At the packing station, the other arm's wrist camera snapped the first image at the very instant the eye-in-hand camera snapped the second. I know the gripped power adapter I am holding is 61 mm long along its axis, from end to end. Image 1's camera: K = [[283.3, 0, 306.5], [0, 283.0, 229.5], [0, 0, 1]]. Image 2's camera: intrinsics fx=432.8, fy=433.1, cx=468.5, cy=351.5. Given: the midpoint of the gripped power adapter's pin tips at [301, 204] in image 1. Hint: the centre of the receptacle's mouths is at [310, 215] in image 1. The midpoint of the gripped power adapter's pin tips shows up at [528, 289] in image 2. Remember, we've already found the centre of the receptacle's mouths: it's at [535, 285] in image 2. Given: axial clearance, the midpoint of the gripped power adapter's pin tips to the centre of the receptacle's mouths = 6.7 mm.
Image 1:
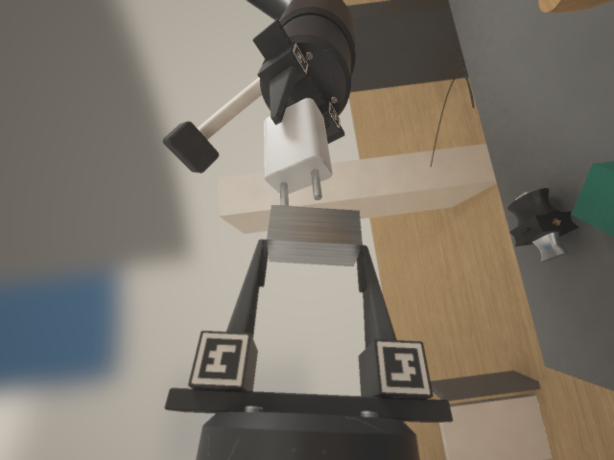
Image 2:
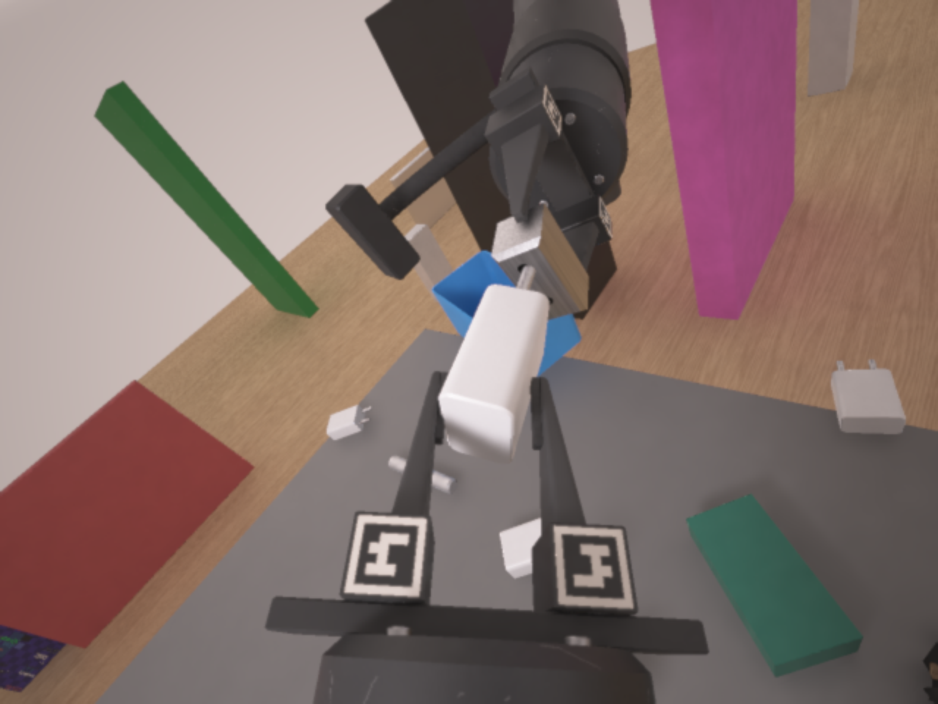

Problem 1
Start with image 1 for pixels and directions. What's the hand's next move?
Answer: Tilt the gripped power adapter's tail end 7° right and 6° away from the camera, pivoting on its tip. Twist it 31° counterclockwise, as seen from its tail end. Shift the gripped power adapter 4.9 mm right. Then push it straight in.

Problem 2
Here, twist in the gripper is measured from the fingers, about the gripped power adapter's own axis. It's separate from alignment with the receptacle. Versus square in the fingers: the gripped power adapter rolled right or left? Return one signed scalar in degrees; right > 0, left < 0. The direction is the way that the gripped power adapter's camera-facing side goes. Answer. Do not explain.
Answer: 6
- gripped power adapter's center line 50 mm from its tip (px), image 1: [294, 133]
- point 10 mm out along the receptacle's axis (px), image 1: [311, 200]
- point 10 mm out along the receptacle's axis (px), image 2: [533, 305]
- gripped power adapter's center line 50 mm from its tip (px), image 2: [488, 402]
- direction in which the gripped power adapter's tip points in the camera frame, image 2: [0.32, -0.75, 0.58]
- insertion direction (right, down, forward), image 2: [0.16, -0.81, 0.57]
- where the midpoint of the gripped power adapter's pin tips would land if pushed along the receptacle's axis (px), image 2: [530, 276]
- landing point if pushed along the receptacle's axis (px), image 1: [300, 215]
